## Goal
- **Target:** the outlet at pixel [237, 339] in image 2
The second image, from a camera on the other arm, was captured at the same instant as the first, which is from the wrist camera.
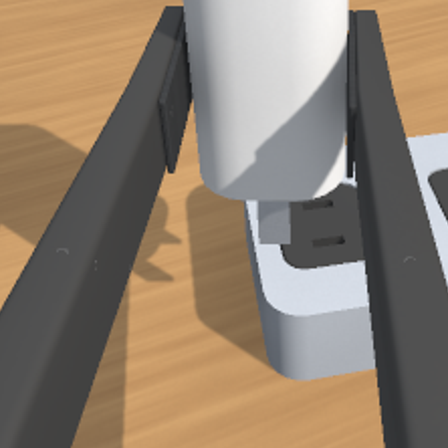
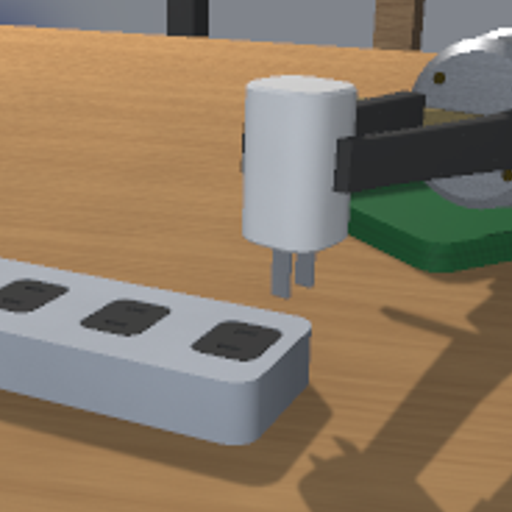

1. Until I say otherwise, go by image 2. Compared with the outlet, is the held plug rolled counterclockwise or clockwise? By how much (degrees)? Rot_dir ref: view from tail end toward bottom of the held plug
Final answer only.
13° clockwise
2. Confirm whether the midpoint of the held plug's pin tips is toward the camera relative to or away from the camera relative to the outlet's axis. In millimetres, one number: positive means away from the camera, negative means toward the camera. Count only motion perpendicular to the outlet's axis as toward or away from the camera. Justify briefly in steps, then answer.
Image 2: bottom at [292, 291], outlet at [237, 339]
Image 1: bottom at [277, 221], outlet at [322, 222]
Let g be the gap along the axis, d the offset away from image 2's camera, and s the offset to the right in image 2
s ≈ 16.4 mm
In image 2 it looks 15.4 mm out along the axis: 0.91 g + 0.41 d - 0.01 s = 15.4
In image 1 it looks 0.3 mm out along the axis: 0.74 g - 0.56 d - 0.39 s = 0.3
Solving: g = 14.1 mm, d = 6.7 mm
Final answer: 6.7
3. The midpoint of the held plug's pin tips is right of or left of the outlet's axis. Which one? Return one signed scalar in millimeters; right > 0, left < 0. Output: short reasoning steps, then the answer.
Bottom at [292, 291], outlet at [237, 339]
Gap along the axis ≈ 14.1 mm
Pushed straight in, it lands at [290, 332]
Its miss has a component of 52.5 px right
Scale that way ≈ 3.19 px/mm
Offset = 52.5 / 3.19 = 16.5 mm
Final answer: 16.5
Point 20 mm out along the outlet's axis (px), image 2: [239, 279]
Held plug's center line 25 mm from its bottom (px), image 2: [296, 213]
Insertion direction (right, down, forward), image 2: [-0.04, 0.91, 0.40]
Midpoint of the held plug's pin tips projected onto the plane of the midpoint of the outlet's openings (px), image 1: [278, 269]
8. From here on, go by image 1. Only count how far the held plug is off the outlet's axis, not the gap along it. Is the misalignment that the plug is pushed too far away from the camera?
No
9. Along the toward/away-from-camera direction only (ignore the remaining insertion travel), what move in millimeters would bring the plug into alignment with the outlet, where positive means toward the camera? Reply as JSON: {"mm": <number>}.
{"mm": -14.5}
